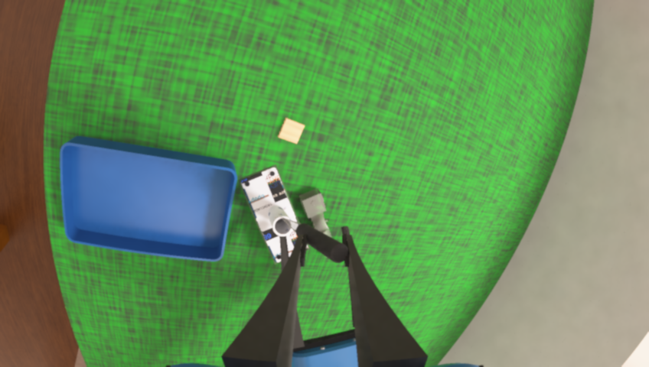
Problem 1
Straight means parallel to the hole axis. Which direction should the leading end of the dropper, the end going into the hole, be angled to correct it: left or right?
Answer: right
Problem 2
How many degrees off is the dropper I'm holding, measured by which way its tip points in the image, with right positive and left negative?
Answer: -11°
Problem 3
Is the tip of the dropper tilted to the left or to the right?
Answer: The tip is tilted to the left.
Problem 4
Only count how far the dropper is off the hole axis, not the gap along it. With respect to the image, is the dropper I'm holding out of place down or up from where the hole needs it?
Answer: up
